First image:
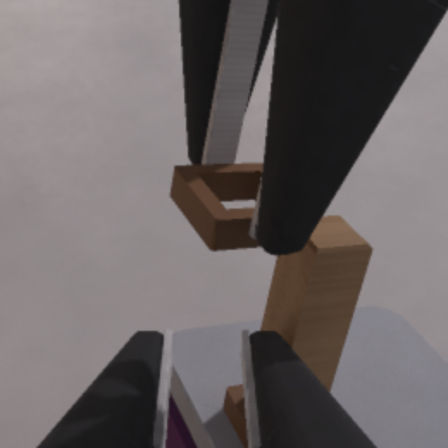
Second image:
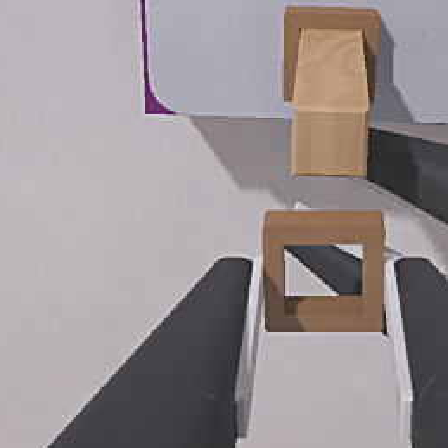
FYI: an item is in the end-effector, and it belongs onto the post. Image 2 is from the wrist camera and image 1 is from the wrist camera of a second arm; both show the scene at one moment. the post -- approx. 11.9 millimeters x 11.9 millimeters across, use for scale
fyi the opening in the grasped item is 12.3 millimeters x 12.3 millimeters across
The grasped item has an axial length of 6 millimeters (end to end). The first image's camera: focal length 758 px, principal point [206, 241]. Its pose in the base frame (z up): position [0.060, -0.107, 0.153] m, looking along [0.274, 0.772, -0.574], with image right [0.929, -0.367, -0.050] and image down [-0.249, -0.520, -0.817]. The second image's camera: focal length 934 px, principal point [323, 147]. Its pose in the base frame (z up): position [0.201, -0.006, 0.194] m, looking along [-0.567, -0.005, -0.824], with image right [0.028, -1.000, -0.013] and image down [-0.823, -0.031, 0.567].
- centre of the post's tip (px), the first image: [329, 230]
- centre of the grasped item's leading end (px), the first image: [237, 219]
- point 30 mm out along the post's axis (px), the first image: [371, 71]
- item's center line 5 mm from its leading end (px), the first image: [243, 193]
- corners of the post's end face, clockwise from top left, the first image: [291, 218], [339, 214], [368, 243], [318, 248]
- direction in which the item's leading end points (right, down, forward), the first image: [-0.17, 0.85, 0.50]
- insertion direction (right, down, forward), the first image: [-0.14, 0.85, 0.50]
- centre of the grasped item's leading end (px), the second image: [323, 262]
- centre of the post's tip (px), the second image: [329, 143]
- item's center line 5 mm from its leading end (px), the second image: [323, 277]
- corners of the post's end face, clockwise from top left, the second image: [296, 111], [364, 113], [361, 175], [295, 173]
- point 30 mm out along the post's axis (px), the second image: [329, 234]
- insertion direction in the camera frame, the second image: [0.01, -0.38, 0.92]
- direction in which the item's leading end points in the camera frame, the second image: [0.00, -0.36, 0.93]
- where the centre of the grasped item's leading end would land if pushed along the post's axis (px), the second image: [323, 251]
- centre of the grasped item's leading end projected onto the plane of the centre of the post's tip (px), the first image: [234, 237]
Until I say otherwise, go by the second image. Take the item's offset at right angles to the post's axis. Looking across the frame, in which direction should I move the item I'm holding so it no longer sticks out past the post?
To the right.
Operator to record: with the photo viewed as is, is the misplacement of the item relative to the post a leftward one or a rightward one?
Leftward
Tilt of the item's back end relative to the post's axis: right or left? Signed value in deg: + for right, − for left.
0
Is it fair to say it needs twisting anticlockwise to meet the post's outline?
No
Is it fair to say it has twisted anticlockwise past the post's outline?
Yes
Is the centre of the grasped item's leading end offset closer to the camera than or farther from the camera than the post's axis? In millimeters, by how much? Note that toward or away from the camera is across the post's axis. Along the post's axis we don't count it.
farther, 19 mm
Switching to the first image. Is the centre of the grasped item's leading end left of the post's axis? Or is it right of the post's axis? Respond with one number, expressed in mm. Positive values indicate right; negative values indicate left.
-16
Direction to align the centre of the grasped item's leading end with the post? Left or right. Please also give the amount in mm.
right, 16 mm
